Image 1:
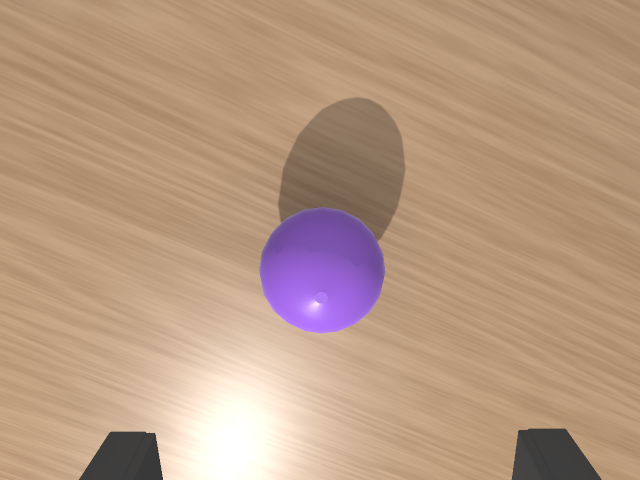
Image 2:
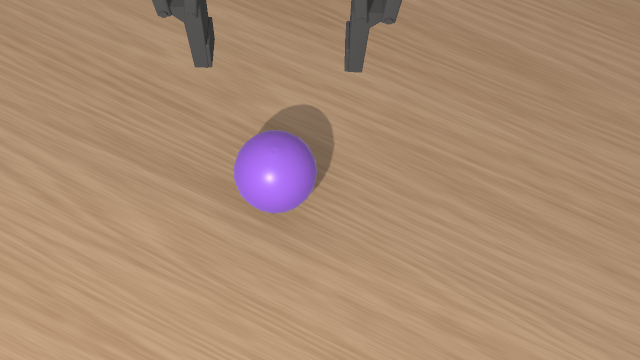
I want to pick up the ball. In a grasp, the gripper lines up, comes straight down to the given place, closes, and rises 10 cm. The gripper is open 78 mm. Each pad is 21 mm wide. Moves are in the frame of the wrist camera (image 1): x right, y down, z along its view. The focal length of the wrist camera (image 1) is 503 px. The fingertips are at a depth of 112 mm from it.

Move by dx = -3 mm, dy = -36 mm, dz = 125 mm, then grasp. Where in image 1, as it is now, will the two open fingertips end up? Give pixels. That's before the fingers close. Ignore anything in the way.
[238, 273] and [404, 270]

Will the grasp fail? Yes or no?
No
